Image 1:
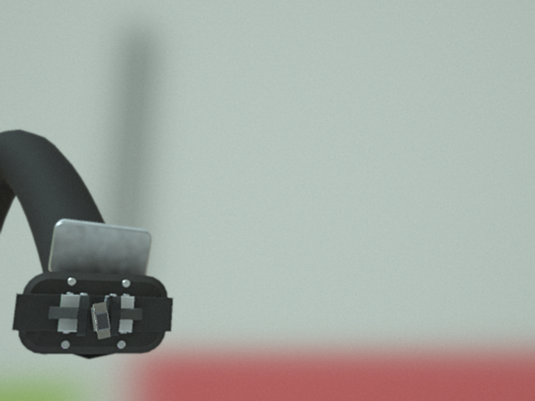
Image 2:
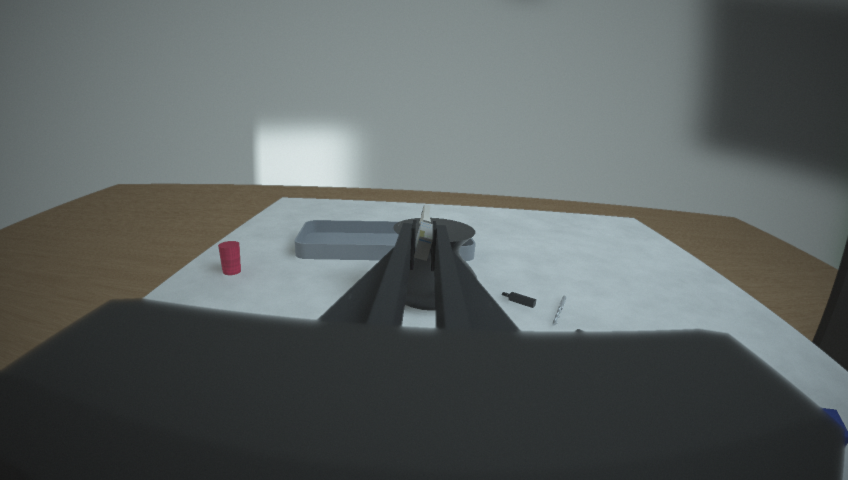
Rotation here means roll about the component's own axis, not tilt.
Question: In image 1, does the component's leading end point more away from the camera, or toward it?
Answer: toward

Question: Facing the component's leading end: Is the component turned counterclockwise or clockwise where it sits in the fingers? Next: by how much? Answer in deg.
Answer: counterclockwise, 13 degrees

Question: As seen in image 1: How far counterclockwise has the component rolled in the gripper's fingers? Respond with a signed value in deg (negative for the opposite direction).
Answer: 13
